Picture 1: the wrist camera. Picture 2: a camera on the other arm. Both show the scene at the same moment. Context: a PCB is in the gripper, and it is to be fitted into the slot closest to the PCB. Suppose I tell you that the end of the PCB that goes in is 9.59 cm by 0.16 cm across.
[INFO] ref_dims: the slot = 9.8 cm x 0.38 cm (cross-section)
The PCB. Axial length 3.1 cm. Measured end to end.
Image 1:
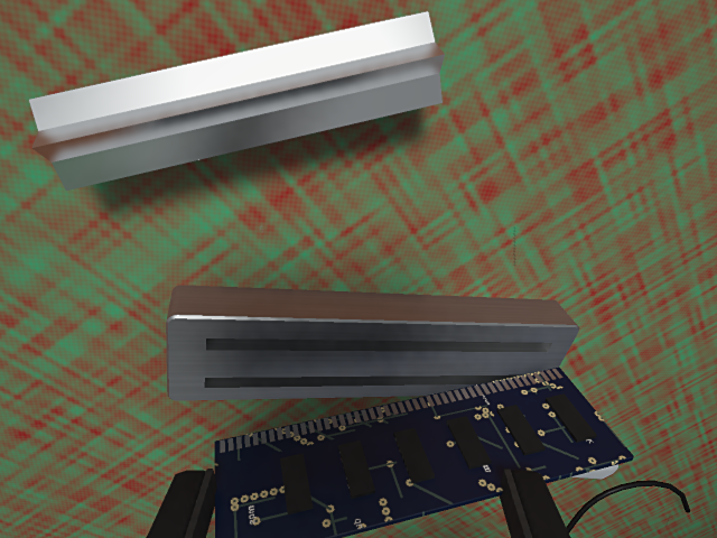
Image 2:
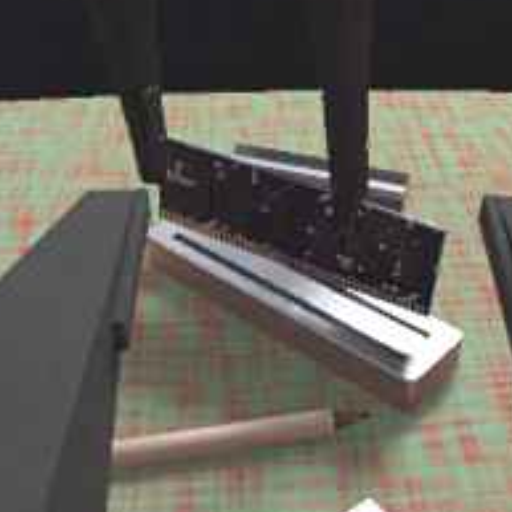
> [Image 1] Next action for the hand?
Tilt the PCB's tail end 3° to the left, pivoting on its leading end. Turn it 12° clockwise, as seen from its tail end. Shift the PCB 0.2 cm to the left and 0.1 cm away from the viewer. Then slide it straight in.
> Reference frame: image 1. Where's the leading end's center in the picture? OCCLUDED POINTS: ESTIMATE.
(399, 403)
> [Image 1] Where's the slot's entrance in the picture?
(384, 380)
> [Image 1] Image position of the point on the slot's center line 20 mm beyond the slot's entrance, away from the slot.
(403, 439)
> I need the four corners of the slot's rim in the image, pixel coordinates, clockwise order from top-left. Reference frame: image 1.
(206, 377), (534, 374), (529, 383), (206, 387)
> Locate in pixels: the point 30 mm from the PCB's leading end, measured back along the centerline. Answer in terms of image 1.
(442, 507)
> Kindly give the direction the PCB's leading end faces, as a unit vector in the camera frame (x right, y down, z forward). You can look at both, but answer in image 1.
[-0.25, -0.53, 0.81]
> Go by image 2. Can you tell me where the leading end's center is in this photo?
(285, 264)
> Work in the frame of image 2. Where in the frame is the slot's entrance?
(278, 291)
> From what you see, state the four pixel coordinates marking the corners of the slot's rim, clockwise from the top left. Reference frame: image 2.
(171, 237), (179, 233), (407, 355), (400, 361)
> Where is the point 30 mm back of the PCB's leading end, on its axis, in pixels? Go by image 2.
(292, 179)
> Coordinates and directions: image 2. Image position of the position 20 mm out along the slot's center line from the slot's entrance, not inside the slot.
(278, 237)
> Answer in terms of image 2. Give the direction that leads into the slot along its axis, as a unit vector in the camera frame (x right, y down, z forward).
[0.00, 0.83, 0.56]
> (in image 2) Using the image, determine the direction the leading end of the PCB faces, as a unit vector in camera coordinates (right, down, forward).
[-0.06, 0.82, 0.56]
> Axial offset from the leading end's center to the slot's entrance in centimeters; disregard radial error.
1.0 cm
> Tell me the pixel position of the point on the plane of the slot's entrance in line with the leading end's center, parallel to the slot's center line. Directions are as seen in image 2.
(285, 289)
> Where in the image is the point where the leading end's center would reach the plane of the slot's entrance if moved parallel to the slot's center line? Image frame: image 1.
(389, 376)
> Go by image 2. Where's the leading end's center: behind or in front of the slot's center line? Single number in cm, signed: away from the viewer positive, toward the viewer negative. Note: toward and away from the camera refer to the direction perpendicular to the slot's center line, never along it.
0.1
